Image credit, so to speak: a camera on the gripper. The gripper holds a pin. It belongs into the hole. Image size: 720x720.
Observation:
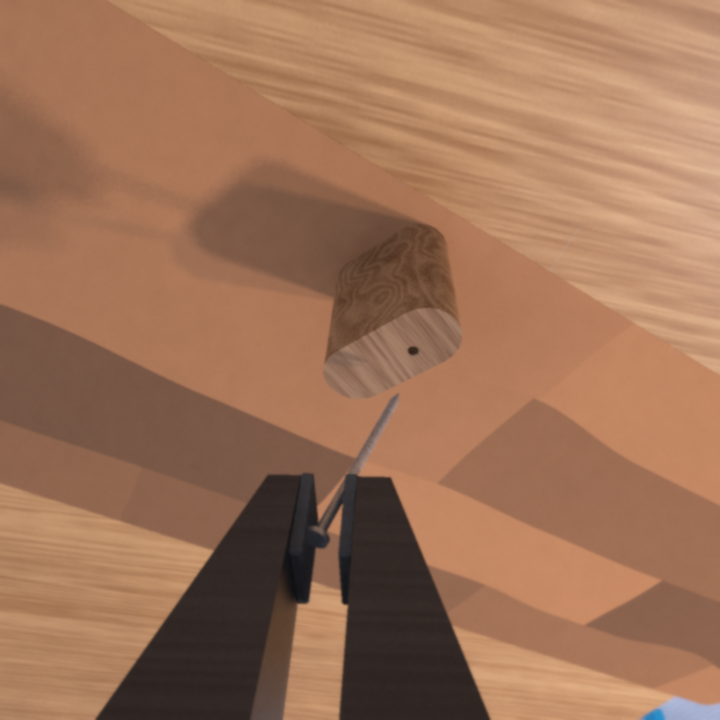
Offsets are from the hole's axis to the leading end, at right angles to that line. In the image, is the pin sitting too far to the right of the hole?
No
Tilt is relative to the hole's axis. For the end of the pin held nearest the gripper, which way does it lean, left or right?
left
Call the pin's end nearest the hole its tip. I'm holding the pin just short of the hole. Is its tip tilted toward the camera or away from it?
Away from the camera.
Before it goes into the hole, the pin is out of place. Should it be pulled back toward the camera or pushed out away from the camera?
Pulled back
